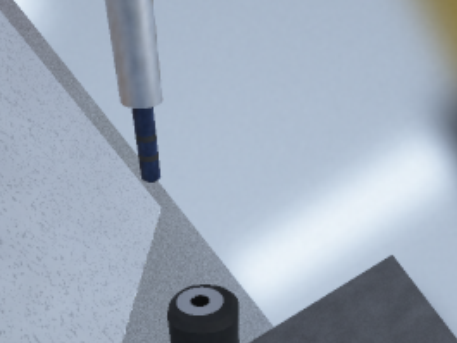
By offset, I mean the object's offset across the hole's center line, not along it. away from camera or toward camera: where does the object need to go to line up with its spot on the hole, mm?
toward camera, 6.7 mm

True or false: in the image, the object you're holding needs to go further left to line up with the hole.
False

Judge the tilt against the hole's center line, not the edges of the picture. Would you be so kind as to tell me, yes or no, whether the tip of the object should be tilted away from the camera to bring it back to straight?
No

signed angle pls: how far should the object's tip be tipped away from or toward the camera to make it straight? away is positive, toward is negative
-5°
